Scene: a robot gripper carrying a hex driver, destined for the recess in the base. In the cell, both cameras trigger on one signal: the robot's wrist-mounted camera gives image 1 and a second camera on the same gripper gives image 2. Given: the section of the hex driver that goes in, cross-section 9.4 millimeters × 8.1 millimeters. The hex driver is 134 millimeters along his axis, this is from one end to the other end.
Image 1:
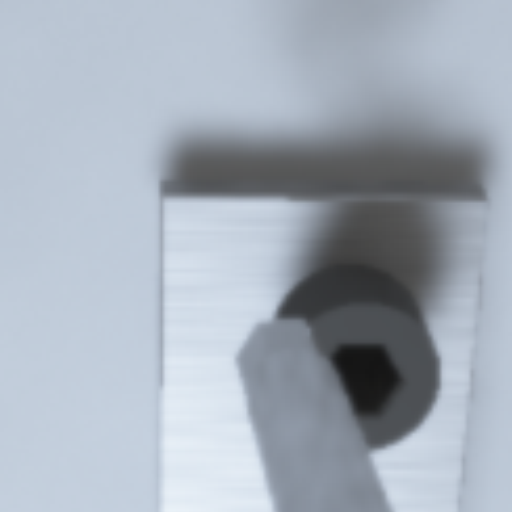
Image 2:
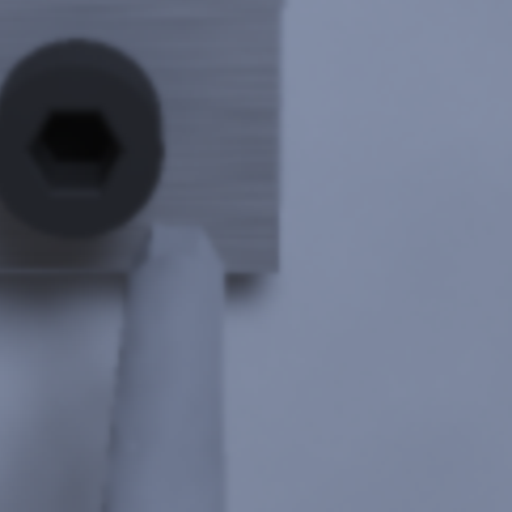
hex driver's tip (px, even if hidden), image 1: (279, 354)
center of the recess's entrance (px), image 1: (360, 380)
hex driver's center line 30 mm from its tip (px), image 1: (323, 484)
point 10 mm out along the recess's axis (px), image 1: (372, 420)
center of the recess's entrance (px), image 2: (75, 153)
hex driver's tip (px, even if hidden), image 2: (176, 261)
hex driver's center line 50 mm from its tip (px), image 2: (164, 503)
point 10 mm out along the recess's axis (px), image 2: (72, 181)
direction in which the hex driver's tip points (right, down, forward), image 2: [0.04, -0.31, 0.95]
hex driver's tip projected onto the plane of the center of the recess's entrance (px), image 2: (173, 227)
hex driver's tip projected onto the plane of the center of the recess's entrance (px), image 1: (271, 314)

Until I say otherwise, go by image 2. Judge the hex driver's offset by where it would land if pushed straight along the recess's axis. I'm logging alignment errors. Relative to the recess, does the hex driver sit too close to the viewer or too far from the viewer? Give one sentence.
It sits too far from the viewer.

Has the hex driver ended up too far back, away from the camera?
Yes

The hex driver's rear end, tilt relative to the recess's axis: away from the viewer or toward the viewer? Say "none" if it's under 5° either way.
none

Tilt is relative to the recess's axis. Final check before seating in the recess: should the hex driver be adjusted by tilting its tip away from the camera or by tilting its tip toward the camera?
It should be adjusted by tilting its tip 2.5° away from the camera.

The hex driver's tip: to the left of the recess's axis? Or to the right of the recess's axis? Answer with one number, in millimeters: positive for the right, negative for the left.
10

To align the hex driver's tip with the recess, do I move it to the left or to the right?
left

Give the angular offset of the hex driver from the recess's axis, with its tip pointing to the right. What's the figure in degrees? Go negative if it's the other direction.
2.4

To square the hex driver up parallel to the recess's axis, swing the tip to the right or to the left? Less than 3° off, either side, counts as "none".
none

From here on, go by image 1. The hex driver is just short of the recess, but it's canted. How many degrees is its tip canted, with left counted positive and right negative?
+2.9°
